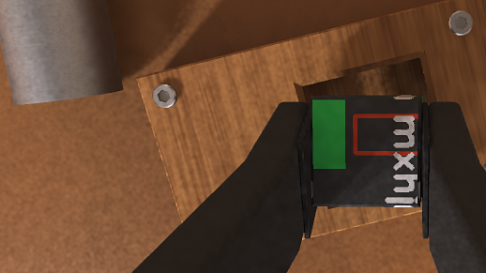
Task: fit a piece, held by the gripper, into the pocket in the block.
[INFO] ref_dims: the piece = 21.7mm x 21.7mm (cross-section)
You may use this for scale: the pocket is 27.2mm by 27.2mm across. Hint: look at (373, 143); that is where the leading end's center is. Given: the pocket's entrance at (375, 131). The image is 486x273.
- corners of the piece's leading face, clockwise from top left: (327, 97), (419, 97), (419, 189), (328, 188)
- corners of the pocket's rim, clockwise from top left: (301, 87), (420, 57), (447, 174), (332, 202)
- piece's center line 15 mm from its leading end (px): (367, 150)
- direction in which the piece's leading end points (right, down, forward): [0.03, -0.11, 0.99]
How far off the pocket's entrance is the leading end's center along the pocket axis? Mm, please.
Can't tell exactly from nearly end-on: probably 0 to 12 mm. A side view would settle it.
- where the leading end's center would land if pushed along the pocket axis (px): (374, 142)
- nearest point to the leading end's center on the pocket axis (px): (375, 132)
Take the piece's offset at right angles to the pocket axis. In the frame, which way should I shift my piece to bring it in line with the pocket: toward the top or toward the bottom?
top
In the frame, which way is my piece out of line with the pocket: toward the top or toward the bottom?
bottom
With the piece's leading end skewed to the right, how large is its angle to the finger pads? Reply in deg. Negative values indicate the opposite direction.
2
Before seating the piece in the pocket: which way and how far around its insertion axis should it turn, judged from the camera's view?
counterclockwise 14°
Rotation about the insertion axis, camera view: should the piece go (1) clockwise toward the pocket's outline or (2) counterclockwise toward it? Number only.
2
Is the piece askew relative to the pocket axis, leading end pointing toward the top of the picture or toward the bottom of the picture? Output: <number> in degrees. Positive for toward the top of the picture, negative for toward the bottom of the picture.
-5
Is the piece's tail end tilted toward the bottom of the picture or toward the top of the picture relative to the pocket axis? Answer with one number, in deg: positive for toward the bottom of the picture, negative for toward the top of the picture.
-5
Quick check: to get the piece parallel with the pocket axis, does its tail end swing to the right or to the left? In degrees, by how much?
right, 2°
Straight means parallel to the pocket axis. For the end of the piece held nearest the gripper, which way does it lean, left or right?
left
